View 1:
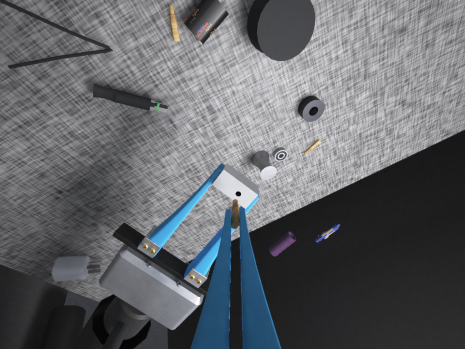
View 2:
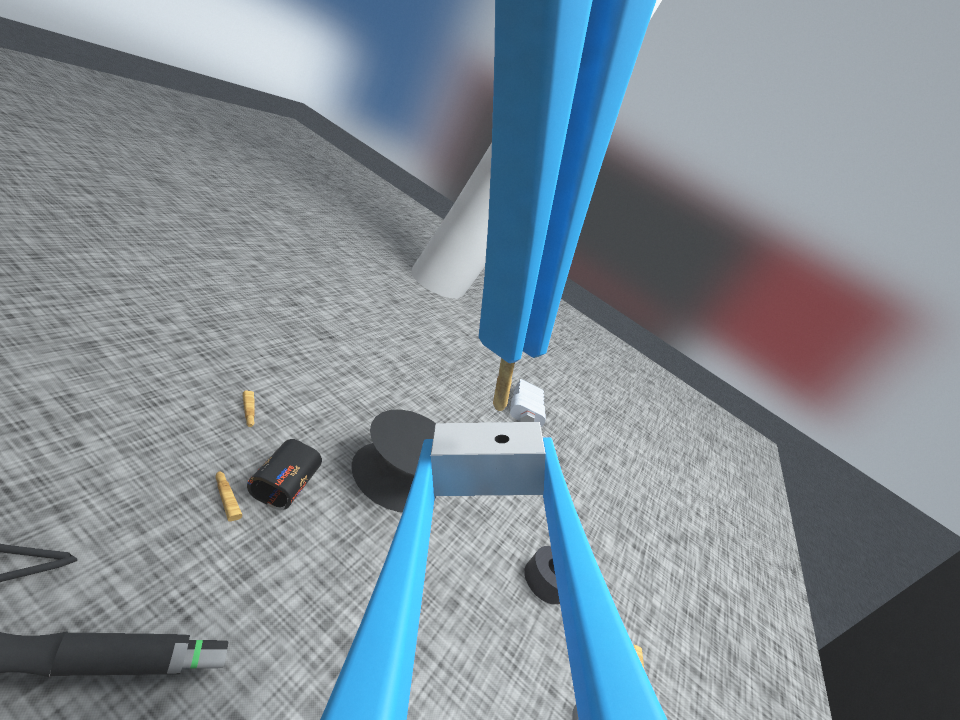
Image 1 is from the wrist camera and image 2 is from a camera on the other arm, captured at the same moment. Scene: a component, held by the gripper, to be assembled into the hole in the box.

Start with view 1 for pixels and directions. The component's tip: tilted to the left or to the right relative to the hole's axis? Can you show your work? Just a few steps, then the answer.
Tip at [235, 200]
20 mm back along its center line: [235, 216]
If it were straight, that would be at [231, 214]
The difference has a component of 4.2 px to the right
At about 1.47 px/mm, that's 4.2 / 1.47 = 2.9 mm
Its tail end leans asin(2.9 / 20) = 8° that way, so its tip points to the left
Final answer: Left
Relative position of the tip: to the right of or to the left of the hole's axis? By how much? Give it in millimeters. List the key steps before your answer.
Tip at [235, 200], hole at [238, 193]
Gap along the axis ≈ 11.5 mm
Pushed straight in, it lands at [237, 193]
Its miss has a component of 1.3 px to the left
Scale that way ≈ 1.25 px/mm
Offset = 1.3 / 1.25 = 1.0 mm
Final answer: 1.0 mm left
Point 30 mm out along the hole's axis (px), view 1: [233, 213]
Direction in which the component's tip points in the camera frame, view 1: [0.01, -0.46, 0.89]
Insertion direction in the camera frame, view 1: [0.13, -0.36, 0.92]
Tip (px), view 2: [499, 408]
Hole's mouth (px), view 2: [501, 439]
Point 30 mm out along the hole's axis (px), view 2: [501, 351]
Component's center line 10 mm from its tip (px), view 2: [504, 379]
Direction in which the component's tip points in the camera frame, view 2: [-0.14, 0.88, 0.45]
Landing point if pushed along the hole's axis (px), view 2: [499, 440]
